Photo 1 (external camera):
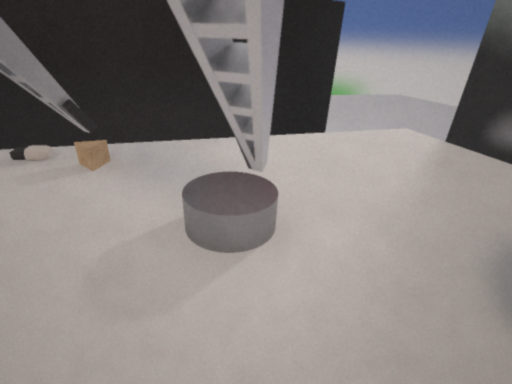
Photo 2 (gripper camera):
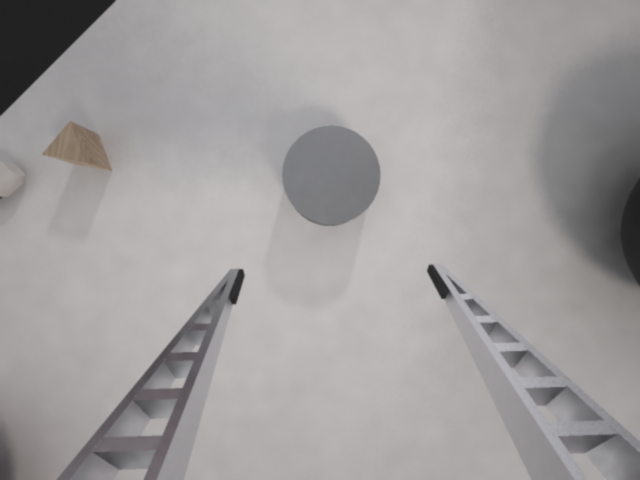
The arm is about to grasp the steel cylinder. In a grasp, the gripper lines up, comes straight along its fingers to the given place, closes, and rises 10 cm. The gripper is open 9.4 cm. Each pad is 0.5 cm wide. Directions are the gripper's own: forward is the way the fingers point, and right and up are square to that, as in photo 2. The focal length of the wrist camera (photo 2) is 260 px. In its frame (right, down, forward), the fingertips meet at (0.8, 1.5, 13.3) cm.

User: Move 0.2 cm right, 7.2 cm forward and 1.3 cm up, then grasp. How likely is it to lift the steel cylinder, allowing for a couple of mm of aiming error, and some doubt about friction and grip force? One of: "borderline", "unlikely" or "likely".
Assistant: borderline
